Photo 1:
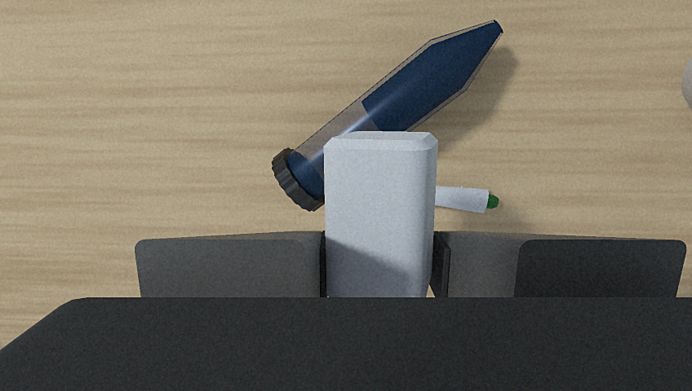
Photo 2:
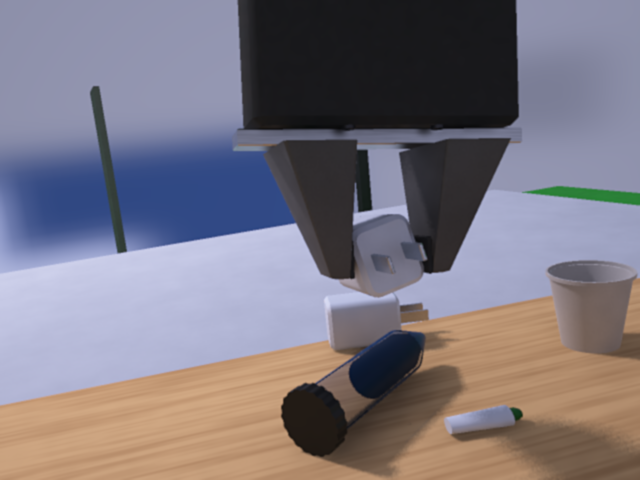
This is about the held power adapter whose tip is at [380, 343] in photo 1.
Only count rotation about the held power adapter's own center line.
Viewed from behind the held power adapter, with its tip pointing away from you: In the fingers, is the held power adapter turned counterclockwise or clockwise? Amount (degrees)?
Clockwise, 18°
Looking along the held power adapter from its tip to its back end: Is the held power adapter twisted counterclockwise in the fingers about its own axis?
Yes
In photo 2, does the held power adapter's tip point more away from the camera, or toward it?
Toward
